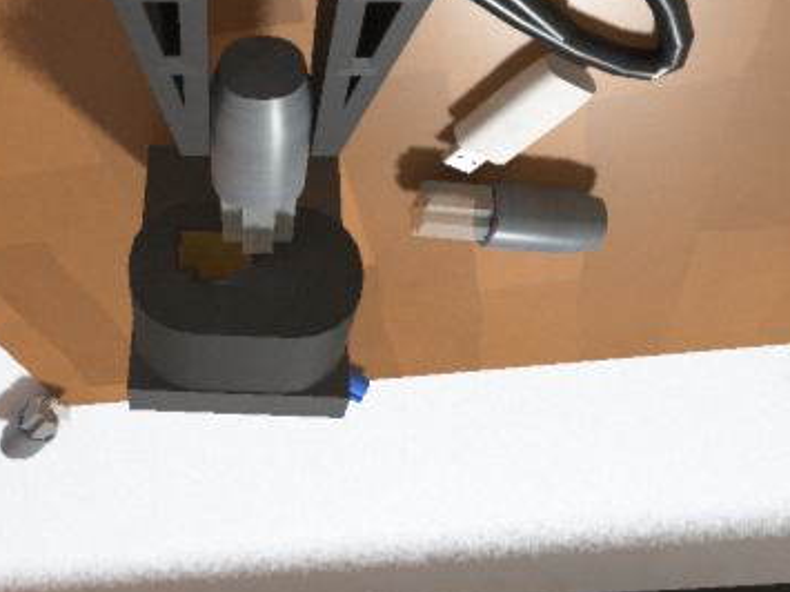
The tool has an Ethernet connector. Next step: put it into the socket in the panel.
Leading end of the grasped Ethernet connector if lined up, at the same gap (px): (216, 244)
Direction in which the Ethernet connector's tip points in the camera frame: [0.02, 0.50, 0.87]
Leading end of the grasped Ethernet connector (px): (256, 225)

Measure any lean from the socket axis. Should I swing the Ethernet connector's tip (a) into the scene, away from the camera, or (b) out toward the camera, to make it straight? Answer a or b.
b

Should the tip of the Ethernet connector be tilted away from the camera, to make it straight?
No

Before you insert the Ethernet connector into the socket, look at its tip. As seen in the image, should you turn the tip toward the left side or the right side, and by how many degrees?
The left side, 2.2 degrees

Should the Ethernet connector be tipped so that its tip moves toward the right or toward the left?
Its tip should move toward the left.
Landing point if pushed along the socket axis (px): (256, 231)

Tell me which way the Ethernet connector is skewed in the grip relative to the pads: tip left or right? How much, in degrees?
Right, 0.9°

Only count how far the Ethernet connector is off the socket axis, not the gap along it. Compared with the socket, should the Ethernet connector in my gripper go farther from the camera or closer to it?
It should go closer to the camera.

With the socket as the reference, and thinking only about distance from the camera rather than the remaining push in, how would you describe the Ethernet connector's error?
Further from the camera than the target
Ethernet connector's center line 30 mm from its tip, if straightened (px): (269, 108)

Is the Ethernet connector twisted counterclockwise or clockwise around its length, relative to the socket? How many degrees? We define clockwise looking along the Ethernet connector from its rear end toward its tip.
Counterclockwise, 1.7°
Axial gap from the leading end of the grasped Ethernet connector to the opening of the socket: 1.7 mm
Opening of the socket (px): (216, 249)
